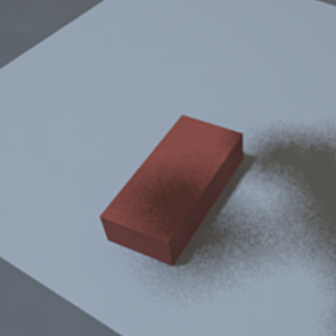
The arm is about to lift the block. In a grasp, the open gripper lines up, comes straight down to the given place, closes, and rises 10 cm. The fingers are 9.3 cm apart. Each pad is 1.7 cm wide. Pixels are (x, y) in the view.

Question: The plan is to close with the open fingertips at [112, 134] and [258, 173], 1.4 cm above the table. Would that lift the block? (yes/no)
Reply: yes
